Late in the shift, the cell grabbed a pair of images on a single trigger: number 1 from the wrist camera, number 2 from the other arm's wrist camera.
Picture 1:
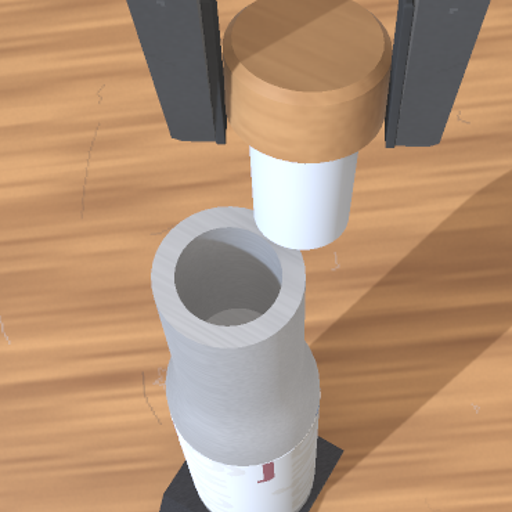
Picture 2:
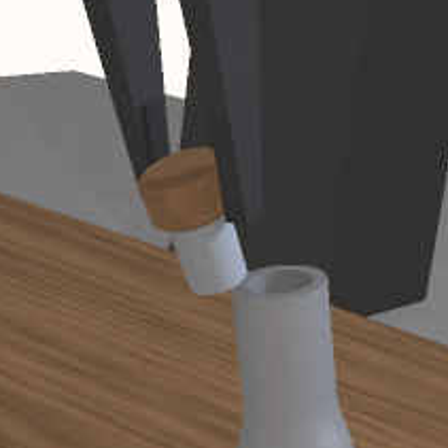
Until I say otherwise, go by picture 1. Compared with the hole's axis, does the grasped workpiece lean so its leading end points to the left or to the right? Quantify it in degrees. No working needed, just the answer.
2 degrees left

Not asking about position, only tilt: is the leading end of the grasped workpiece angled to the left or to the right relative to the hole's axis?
left

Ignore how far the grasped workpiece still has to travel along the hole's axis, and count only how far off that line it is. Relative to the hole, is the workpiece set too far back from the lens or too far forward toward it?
Too far back from the lens, 7.6 mm.

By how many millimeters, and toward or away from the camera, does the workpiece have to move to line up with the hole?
7.6 mm toward the camera.

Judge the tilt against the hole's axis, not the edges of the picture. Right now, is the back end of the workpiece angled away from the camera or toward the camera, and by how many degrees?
Away from the camera, 14 degrees

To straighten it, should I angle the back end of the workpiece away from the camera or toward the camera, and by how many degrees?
Toward the camera, 14 degrees

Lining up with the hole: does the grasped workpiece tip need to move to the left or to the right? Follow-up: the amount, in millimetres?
9.9 mm left

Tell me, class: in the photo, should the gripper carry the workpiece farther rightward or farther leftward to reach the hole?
It should carry it farther leftward.
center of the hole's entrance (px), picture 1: (228, 276)
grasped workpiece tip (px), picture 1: (301, 213)
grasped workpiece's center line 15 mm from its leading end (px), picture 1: (304, 123)
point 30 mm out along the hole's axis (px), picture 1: (211, 146)
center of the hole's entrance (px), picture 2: (279, 281)
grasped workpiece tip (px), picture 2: (218, 278)
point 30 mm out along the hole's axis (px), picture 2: (266, 142)
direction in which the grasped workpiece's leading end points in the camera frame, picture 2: [0.33, 0.81, 0.49]
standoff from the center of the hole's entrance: 1.7 mm
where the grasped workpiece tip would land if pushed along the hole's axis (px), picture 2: (219, 286)
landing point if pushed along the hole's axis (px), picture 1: (301, 219)

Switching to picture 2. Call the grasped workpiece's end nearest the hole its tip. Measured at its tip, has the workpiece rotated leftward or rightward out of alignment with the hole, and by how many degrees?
Rightward, 11°

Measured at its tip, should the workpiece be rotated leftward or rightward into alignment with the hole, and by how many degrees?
Leftward, 11°
